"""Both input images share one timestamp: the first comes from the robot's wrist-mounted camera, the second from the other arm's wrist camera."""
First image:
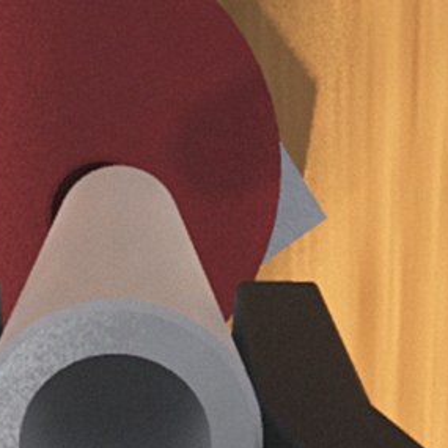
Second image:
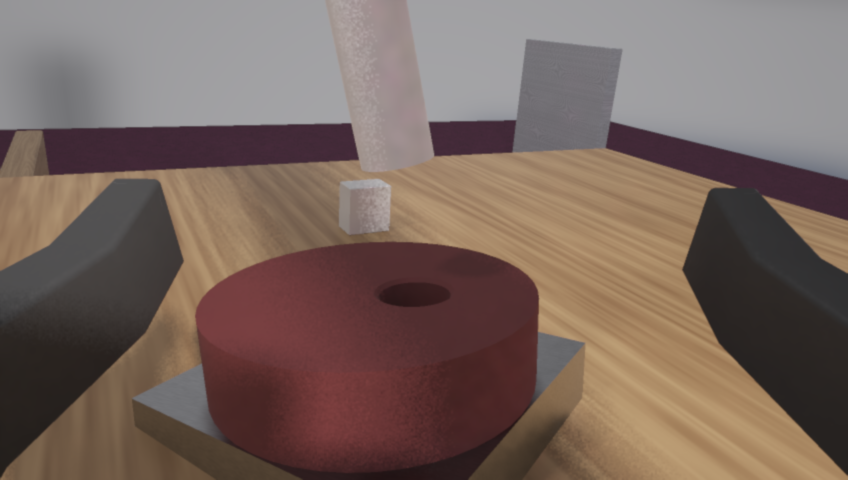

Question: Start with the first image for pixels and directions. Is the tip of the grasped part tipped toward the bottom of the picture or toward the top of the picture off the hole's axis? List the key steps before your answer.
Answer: Tip at (118, 227)
50 mm back along its center line: (117, 273)
If it were straight, that would be at (170, 281)
The difference has a component of 8.7 px toward the top of the picture
At about 6.6 px/mm, that's 8.7 / 6.6 = 1.3 mm
Its rear end leans asin(1.3 / 50) = 1° that way, so its tip points toward the bottom of the picture
Final answer: Down

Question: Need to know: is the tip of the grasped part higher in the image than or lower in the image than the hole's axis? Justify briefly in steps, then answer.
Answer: Tip at (118, 227), hole at (102, 214)
Gap along the axis ≈ 43.1 mm
Pushed straight in, it lands at (90, 197)
Its miss has a component of 17.0 px toward the top of the picture
Scale that way ≈ 4.3 px/mm
Offset = 17.0 / 4.3 = 4.0 mm
Final answer: Higher

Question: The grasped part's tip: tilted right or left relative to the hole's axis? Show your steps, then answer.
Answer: Tip at (118, 227)
50 mm back along its center line: (117, 273)
If it were straight, that would be at (170, 281)
The difference has a component of 51.4 px left
At about 6.62 px/mm, that's 51.4 / 6.62 = 7.8 mm
Its rear end leans asin(7.8 / 50) = 9° that way, so its tip points right
Final answer: Right
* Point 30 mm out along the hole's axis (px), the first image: (122, 235)
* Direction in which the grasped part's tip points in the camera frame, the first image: [0.02, -0.27, 0.96]
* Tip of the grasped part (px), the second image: (397, 161)
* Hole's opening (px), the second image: (414, 291)
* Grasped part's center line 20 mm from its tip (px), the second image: (385, 98)
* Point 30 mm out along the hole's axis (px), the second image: (411, 203)
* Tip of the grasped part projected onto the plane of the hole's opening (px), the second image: (402, 288)
